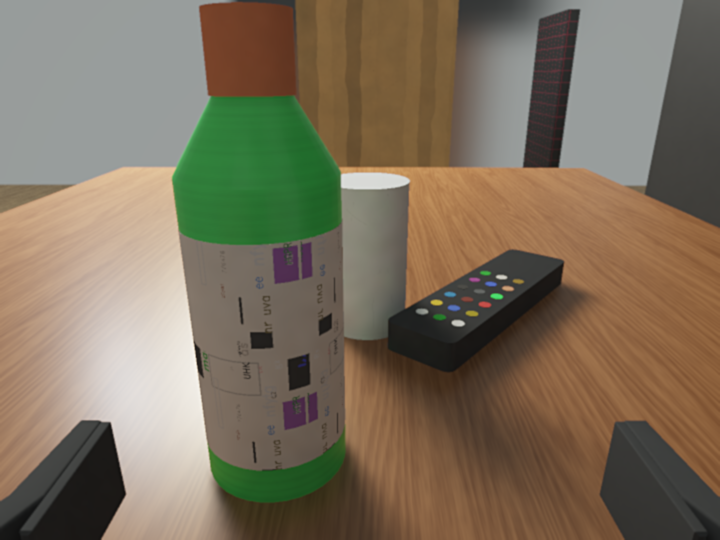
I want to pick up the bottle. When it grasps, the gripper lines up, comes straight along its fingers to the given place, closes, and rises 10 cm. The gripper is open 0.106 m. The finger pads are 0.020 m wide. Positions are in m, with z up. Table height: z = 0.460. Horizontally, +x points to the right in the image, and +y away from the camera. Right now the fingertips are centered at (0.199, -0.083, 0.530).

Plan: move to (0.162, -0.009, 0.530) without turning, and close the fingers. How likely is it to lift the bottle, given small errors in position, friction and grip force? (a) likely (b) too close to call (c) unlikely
b

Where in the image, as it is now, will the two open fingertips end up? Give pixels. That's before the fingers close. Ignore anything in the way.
(105, 311) and (405, 311)

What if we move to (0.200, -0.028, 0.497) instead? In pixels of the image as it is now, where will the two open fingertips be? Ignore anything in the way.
(209, 420) and (519, 420)

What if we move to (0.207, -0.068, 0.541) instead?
(173, 373) and (619, 373)

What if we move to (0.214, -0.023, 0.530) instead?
(243, 329) and (567, 328)

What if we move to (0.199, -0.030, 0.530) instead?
(192, 340) and (529, 340)

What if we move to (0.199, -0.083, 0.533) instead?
(117, 447) and (608, 447)
